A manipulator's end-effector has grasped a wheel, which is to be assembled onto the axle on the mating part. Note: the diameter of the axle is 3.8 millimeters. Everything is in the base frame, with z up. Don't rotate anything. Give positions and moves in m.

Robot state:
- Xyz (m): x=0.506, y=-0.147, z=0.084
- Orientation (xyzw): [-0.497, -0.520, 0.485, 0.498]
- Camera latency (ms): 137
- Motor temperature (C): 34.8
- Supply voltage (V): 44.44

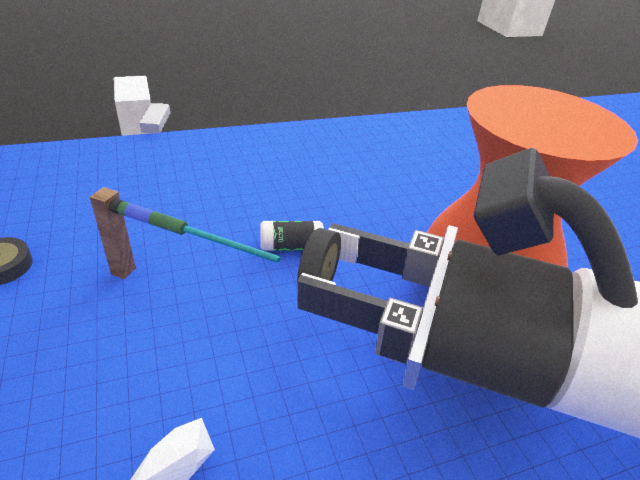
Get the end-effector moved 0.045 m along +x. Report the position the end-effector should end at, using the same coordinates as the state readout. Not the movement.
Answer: x=0.551, y=-0.147, z=0.084
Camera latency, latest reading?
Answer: 137 ms
